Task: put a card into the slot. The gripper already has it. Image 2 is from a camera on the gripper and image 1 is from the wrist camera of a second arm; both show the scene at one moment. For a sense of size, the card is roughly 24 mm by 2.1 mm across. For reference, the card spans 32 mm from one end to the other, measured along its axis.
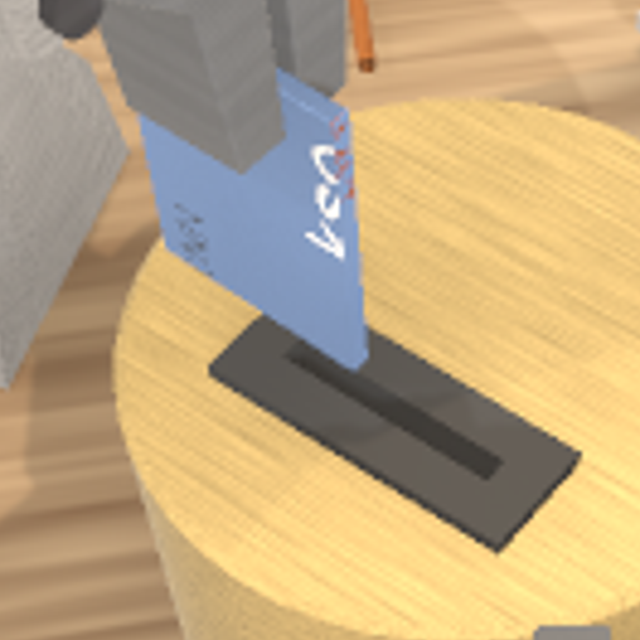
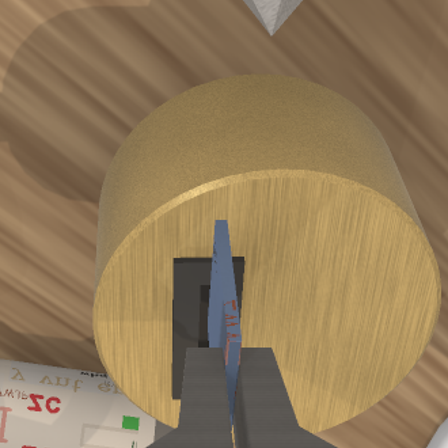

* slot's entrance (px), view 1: [392, 408]
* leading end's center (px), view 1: [265, 304]
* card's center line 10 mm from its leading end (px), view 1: [255, 233]
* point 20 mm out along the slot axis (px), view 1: [379, 263]
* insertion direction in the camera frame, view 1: [-0.03, 0.48, 0.88]
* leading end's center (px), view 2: [216, 274]
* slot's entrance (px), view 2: [206, 335]
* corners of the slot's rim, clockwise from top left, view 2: [200, 285], [216, 284], [211, 381], [197, 381]
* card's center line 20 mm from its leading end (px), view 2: [224, 347]
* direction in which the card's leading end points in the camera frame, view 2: [0.00, -0.71, 0.71]
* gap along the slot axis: 2.3 mm
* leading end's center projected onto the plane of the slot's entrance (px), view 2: [215, 267]
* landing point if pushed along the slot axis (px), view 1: [268, 319]
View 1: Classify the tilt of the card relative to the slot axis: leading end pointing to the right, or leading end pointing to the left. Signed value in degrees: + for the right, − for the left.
-1.0
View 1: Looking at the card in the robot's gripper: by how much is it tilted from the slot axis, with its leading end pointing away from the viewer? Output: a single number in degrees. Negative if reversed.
+1.4
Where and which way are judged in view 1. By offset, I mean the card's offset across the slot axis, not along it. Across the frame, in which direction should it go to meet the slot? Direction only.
right
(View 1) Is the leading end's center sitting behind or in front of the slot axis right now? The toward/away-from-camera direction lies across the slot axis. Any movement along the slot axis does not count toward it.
behind
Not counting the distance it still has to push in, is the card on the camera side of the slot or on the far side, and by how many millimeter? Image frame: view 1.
On the far side, 12.5 mm.
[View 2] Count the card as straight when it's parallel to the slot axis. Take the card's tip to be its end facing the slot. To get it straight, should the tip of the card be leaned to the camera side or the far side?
Lean it 1.7° to the far side.
